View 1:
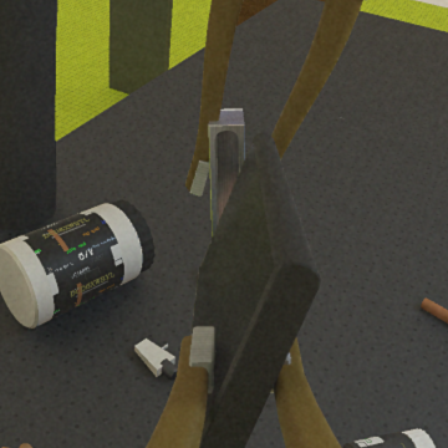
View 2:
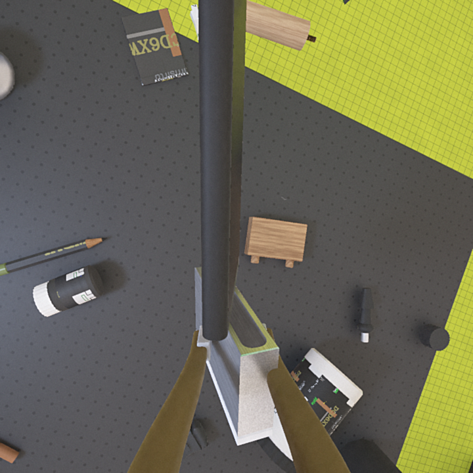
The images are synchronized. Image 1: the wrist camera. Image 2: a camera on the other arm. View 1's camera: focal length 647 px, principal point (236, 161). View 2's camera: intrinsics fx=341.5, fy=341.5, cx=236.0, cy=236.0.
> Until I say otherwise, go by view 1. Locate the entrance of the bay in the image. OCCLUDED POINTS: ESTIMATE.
(228, 210)
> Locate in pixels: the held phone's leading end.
(235, 208)
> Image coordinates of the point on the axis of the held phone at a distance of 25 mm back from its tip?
(236, 228)
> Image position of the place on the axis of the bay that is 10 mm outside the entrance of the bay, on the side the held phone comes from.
(228, 218)
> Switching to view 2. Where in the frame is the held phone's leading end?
(224, 292)
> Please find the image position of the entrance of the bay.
(228, 299)
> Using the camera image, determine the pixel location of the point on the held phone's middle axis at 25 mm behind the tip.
(224, 238)
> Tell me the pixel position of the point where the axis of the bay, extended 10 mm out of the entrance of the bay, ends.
(229, 279)
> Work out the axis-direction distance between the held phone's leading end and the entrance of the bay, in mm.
5.7
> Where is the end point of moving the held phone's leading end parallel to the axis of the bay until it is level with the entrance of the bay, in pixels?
(223, 303)
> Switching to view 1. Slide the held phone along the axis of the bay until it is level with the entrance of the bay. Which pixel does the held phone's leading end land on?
(235, 204)
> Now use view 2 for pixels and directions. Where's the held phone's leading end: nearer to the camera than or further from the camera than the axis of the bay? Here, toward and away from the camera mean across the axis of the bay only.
nearer
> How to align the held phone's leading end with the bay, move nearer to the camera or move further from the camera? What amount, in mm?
3.4 mm further
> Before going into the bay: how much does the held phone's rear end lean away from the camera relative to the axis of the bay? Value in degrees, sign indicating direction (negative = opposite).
0.0
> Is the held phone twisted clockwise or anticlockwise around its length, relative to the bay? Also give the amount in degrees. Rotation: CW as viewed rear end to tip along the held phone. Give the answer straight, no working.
23.1° clockwise
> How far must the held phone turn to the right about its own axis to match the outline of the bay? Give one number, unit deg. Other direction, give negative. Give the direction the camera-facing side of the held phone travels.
23.1
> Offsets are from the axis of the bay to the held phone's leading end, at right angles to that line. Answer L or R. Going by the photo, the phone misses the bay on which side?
L
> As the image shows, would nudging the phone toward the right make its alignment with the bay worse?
No
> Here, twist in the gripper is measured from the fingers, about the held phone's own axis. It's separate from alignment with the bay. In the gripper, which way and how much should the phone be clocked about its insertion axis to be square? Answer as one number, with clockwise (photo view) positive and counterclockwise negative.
-23.1°
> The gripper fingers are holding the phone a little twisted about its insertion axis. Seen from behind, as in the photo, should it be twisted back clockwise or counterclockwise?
Counterclockwise
